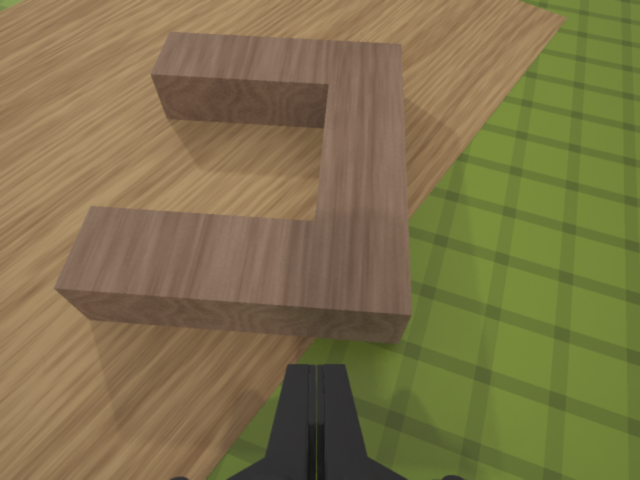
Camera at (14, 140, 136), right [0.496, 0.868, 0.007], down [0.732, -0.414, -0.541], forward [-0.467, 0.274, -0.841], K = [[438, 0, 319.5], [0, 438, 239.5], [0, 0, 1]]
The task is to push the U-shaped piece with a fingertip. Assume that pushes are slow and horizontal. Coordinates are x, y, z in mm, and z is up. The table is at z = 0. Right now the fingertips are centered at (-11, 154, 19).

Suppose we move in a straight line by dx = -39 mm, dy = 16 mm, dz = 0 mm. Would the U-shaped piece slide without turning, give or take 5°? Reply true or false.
true

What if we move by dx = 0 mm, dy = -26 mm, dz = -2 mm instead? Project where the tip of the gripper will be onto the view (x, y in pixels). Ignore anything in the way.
(223, 446)

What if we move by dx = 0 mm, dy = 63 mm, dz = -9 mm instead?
(489, 298)

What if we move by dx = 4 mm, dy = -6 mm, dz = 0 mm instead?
(302, 417)

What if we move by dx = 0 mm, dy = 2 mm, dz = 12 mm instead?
(323, 375)
